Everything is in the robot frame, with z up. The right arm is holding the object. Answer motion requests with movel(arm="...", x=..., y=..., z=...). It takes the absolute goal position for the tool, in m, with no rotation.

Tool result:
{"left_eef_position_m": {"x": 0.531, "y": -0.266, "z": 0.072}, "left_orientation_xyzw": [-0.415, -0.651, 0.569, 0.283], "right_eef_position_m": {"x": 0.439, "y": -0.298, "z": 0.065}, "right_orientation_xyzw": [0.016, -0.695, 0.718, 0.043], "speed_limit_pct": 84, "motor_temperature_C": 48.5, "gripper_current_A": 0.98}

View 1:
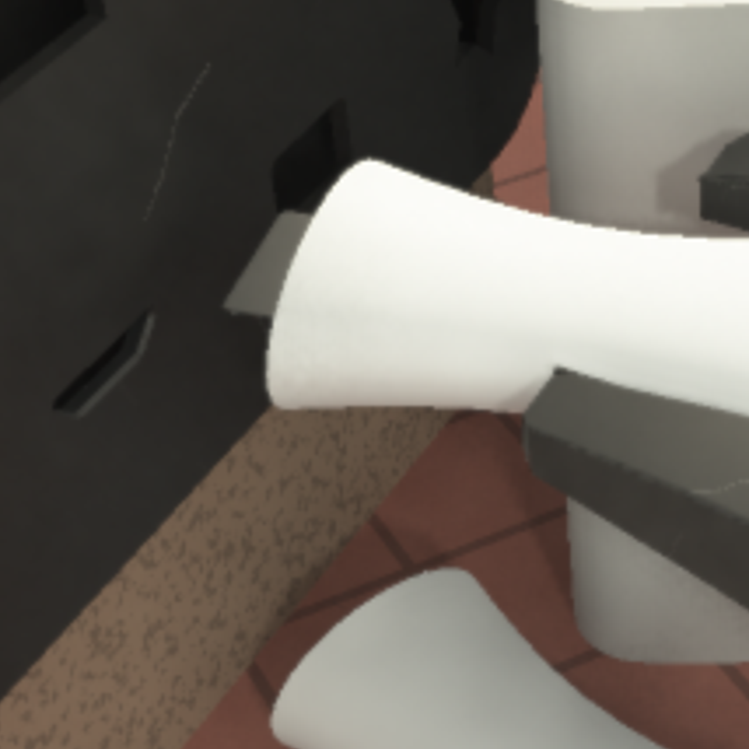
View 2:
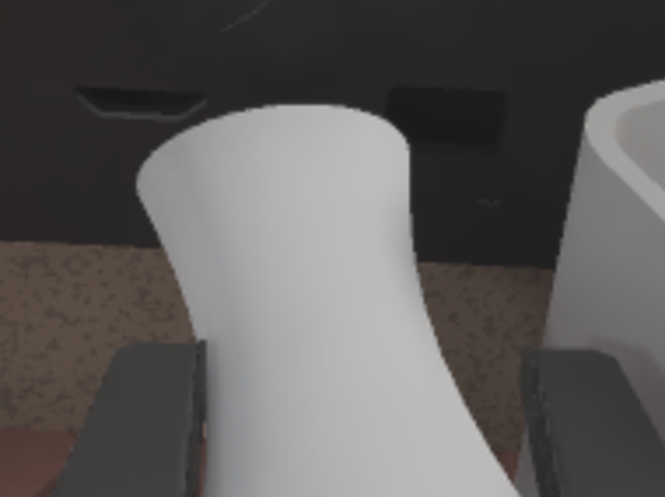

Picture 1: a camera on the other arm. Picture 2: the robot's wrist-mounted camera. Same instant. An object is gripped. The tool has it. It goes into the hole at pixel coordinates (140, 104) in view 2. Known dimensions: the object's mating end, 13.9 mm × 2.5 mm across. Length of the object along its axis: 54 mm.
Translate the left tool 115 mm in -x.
movel(arm="left", x=0.416, y=-0.266, z=0.072)
